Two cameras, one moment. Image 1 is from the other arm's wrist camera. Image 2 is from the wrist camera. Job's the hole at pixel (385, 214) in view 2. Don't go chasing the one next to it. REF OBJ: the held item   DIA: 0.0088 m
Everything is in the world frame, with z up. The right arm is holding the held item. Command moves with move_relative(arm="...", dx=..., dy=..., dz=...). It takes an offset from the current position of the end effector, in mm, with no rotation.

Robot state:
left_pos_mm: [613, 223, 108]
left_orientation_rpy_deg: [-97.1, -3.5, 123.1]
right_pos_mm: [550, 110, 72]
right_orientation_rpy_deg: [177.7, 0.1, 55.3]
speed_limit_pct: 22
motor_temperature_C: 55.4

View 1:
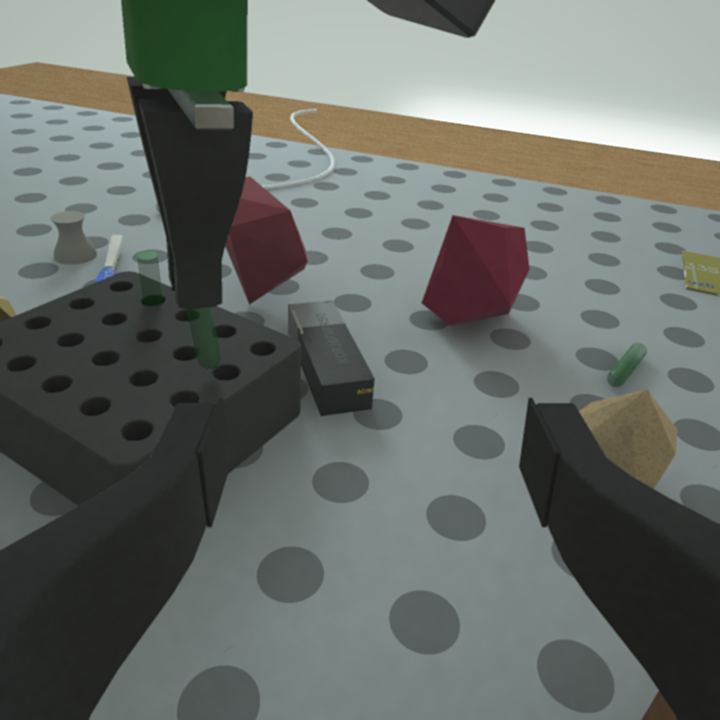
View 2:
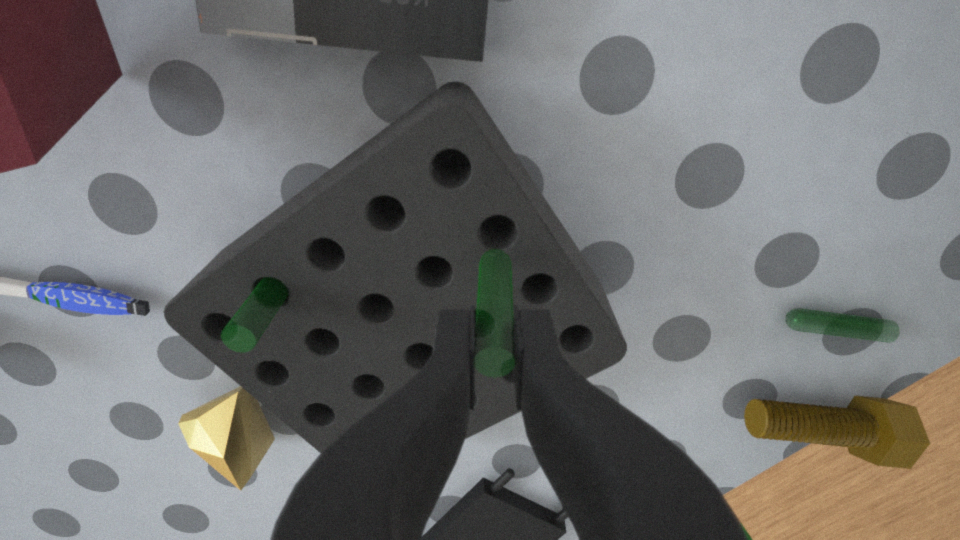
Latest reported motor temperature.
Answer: 55.4 C
